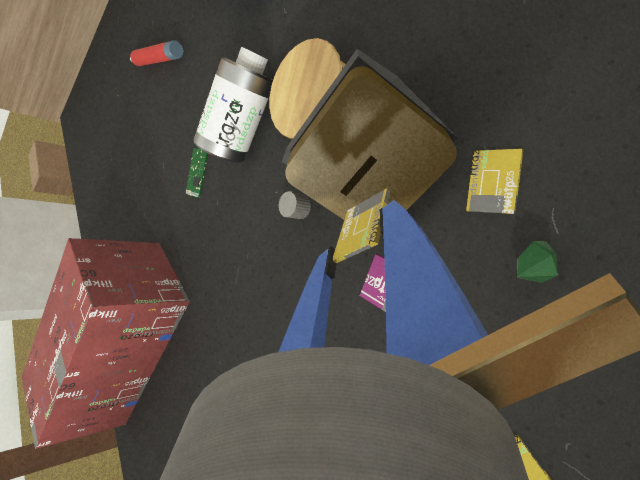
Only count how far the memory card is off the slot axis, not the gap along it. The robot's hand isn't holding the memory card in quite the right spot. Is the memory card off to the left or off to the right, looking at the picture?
It's off to the right.
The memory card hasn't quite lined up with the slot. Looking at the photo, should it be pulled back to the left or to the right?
It should be pulled back to the left.
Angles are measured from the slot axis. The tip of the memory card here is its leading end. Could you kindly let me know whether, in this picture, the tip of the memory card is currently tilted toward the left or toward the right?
The tip is tilted toward the right.
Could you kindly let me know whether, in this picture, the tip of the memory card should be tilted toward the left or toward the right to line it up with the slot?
The tip should be tilted toward the left.
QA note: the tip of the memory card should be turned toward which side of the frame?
Left
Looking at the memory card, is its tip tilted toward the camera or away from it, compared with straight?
toward
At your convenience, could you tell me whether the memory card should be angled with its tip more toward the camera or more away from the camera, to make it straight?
Away
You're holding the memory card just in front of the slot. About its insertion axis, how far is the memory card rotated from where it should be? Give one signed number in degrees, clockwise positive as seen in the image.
+10°
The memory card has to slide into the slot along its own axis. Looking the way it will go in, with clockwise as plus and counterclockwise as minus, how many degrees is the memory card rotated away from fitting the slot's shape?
+10°
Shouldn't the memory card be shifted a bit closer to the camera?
No
